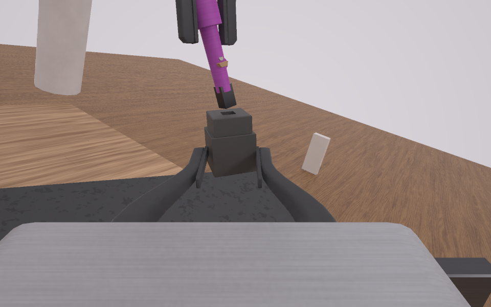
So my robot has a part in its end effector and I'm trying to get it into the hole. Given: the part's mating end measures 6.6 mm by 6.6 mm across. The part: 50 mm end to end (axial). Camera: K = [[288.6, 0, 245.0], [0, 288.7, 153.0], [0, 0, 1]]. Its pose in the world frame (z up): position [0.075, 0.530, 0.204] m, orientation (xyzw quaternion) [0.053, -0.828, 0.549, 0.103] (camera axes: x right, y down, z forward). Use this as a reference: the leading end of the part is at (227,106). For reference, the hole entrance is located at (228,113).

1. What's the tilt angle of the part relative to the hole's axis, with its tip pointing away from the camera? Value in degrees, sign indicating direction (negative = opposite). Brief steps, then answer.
If it were straight, the part would be seen about 78° from end-on
It's seen about 78° from end-on
Its back end leans 78 - 78 = 0°
Final answer: 0
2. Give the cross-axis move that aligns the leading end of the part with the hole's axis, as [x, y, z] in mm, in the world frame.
[0.0, -0.1, 0.0]
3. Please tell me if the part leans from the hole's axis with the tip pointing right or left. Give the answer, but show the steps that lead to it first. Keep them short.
Tip at (227,106)
30 mm back along its center line: (212,43)
If it were straight, that would be at (224,42)
The difference has a component of 12.4 px left
At about 2.17 px/mm, that's 12.4 / 2.17 = 5.7 mm
Its back end leans asin(5.7 / 30) = 11° that way, so its tip points right
Final answer: Right
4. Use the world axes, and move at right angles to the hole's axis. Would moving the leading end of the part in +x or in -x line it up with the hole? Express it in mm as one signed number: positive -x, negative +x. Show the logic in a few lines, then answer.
Move right ≈ 0.0 mm, along [-0.97, -0.04, 0.25]
Move away from the camera ≈ 0.1 mm, along [0.04, -1.00, -0.04]
x: 0.0 × -0.97 + 0.1 × 0.04 = 0.0 mm
Final answer: 0.0
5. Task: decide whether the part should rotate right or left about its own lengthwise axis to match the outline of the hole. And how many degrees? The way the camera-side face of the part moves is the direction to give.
Unclear from this view: probably between 51 degrees left and 15 degrees left. A closer look or another angle would help.
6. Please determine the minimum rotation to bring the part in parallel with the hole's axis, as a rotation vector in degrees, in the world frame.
[1, -11, -1]
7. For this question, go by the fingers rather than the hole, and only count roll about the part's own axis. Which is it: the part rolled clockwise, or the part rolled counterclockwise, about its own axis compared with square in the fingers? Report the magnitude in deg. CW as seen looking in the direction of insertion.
Can't tell exactly from this view: somewhere between 15 degrees clockwise and 20 degrees counterclockwise. A closer look or another angle would help.
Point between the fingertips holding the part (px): (209,43)
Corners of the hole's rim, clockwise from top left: (220,112), (232,111), (236,113), (223,115)
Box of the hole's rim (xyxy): [220, 111, 236, 115]
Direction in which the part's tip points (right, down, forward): [0.22, 0.90, 0.37]
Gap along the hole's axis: 3.3 mm
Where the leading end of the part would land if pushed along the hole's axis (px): (228,113)
